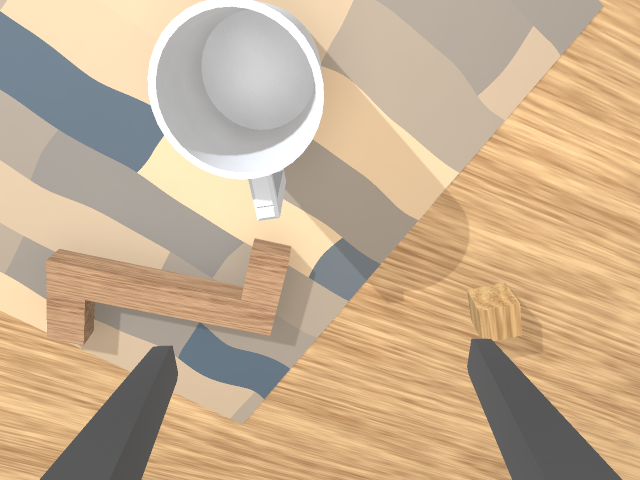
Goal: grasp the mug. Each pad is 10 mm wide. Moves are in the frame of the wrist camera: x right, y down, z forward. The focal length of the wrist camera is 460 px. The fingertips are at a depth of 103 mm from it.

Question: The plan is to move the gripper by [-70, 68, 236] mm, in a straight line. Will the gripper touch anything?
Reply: No

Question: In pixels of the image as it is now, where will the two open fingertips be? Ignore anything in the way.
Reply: [181, 368] and [270, 366]
